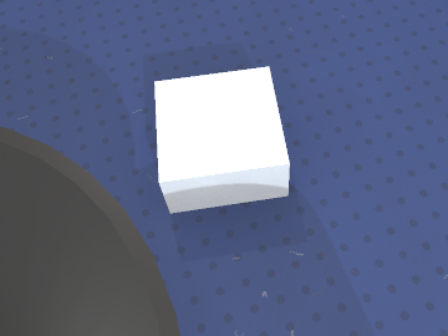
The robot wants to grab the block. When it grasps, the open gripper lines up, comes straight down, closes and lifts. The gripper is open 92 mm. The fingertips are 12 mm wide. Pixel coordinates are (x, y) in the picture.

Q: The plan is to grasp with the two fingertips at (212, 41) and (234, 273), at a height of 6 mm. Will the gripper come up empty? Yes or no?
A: No
